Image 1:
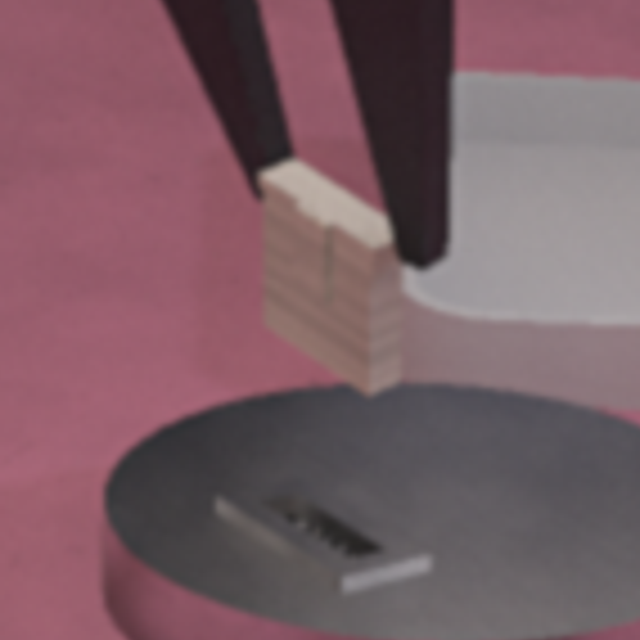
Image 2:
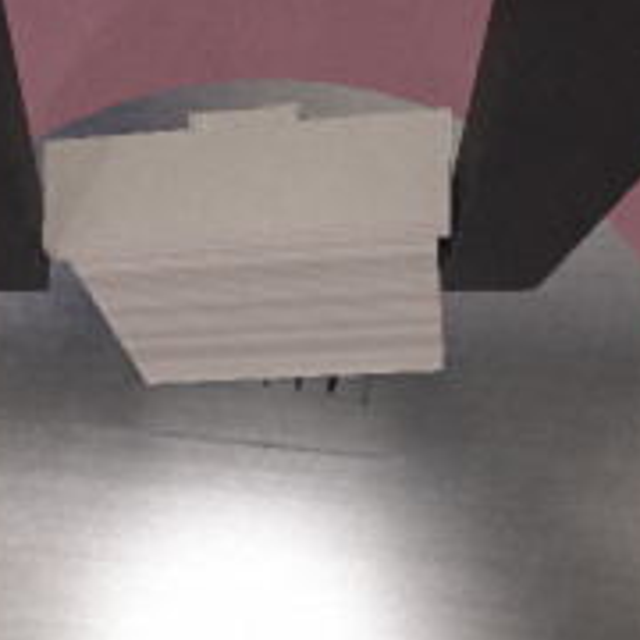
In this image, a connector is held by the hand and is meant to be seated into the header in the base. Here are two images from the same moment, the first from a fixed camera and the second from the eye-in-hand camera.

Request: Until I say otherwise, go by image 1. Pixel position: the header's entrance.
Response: (323, 525)

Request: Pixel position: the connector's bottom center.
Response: (331, 354)

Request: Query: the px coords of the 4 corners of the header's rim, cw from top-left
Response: (259, 501), (295, 493), (387, 550), (351, 559)

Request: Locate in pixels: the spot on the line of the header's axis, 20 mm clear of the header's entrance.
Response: (328, 386)

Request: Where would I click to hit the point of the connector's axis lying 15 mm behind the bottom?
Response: (333, 258)

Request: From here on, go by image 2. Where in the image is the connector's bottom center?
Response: (293, 340)

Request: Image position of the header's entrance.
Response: (249, 359)

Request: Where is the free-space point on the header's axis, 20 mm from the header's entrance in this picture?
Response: (247, 301)

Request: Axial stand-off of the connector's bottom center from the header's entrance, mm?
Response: 23 mm

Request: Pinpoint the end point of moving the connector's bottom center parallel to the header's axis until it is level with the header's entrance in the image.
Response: (287, 398)

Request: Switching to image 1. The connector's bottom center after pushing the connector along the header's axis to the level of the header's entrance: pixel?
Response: (325, 511)

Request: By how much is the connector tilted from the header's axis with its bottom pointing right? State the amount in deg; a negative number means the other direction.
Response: 1

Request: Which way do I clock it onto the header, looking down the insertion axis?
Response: Clockwise

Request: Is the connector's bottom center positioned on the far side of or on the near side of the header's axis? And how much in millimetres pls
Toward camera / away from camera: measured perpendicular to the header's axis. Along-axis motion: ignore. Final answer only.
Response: 5 mm to the far side

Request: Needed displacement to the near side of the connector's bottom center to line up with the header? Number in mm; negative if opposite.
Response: 5

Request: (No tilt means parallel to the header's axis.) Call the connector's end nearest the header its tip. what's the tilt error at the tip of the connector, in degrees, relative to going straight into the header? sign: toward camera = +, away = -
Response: -12°

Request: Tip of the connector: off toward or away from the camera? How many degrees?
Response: Away, 12°

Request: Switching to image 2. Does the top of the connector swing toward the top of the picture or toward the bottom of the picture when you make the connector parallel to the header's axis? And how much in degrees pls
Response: 9 degrees down

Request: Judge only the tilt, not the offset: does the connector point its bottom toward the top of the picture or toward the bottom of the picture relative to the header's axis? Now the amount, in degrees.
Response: 9 degrees down

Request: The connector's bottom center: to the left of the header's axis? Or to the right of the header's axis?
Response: Right

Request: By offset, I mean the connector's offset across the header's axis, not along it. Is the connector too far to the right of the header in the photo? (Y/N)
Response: Y
